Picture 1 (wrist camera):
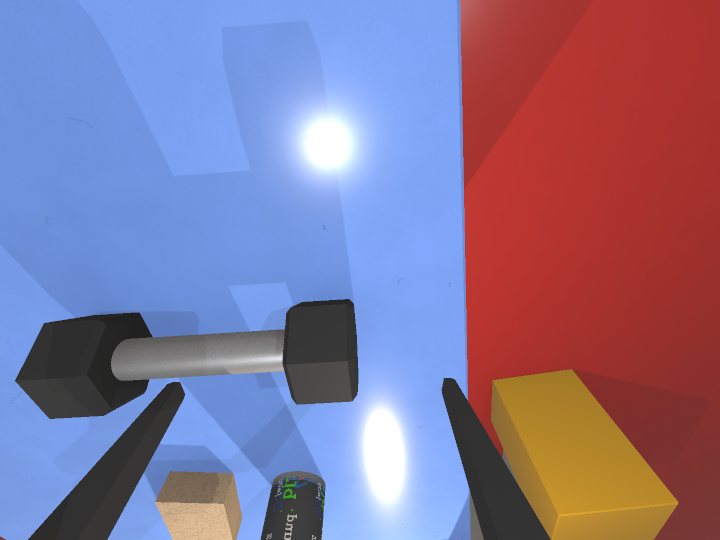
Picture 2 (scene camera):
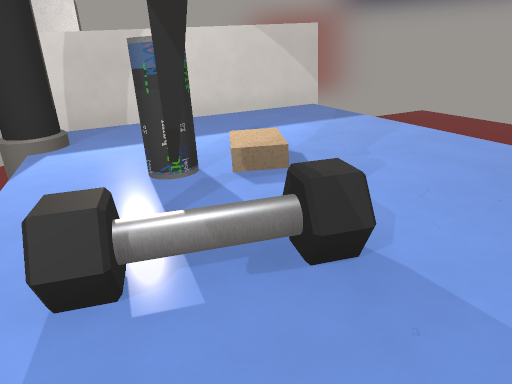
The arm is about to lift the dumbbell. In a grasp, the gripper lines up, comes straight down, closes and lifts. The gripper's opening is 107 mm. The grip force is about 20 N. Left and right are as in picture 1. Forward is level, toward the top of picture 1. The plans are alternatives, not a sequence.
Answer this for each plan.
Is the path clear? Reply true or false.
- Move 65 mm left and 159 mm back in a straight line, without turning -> true
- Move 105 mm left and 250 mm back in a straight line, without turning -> false
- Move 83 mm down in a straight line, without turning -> false
